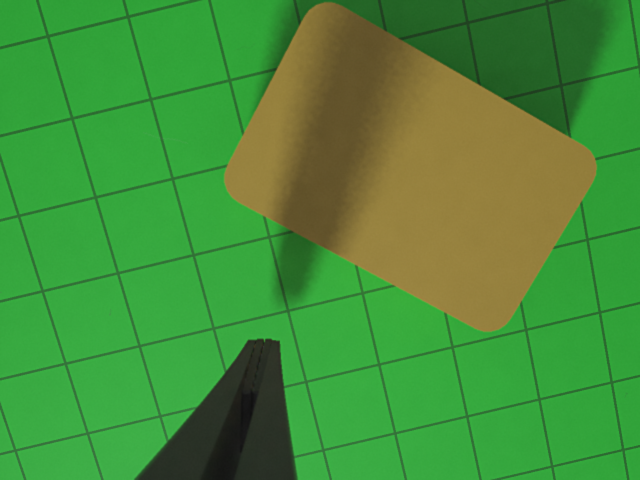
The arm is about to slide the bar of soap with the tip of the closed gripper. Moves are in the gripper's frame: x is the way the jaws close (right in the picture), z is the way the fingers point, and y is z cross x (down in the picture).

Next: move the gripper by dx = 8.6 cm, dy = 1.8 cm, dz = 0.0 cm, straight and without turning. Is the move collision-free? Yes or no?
Yes
